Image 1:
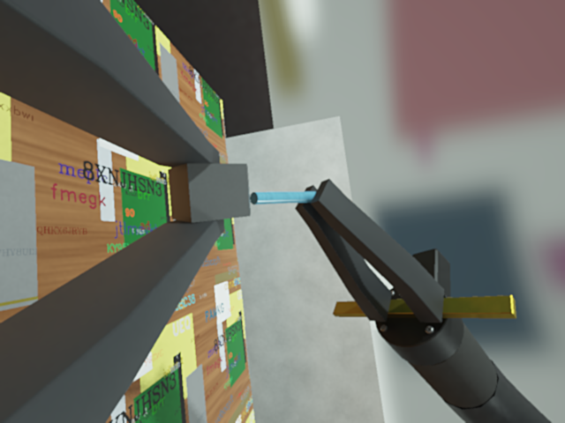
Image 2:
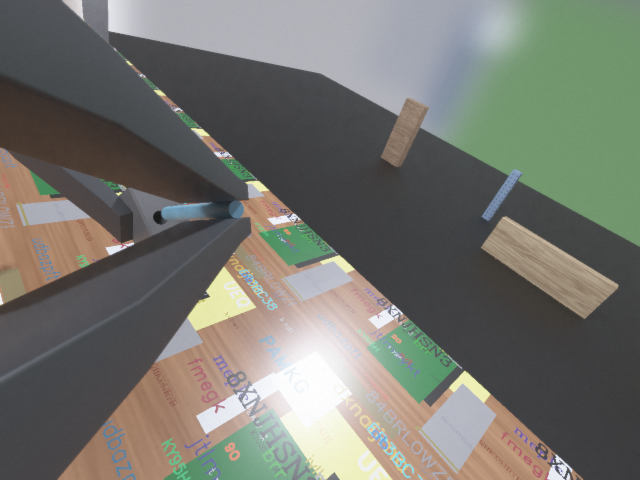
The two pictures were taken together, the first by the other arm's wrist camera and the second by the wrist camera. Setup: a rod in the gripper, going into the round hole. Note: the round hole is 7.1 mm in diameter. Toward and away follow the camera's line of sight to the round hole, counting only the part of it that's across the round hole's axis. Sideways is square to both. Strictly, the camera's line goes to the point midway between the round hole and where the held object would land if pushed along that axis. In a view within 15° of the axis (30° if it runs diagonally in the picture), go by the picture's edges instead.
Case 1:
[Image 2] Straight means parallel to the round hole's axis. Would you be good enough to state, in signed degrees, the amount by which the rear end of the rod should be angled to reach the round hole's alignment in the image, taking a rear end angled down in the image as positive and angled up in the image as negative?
-9°
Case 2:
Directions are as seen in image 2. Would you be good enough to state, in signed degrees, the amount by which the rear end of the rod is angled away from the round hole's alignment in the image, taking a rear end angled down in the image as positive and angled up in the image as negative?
+9°
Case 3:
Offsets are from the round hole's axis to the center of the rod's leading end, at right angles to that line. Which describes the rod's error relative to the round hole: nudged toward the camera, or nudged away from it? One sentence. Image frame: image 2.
It's nudged toward the camera.
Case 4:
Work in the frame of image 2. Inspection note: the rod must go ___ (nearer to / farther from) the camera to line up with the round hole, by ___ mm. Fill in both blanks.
Farther from, 0.9 mm
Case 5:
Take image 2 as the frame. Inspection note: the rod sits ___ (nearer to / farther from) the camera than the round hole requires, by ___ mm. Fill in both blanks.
Nearer to, 0.9 mm
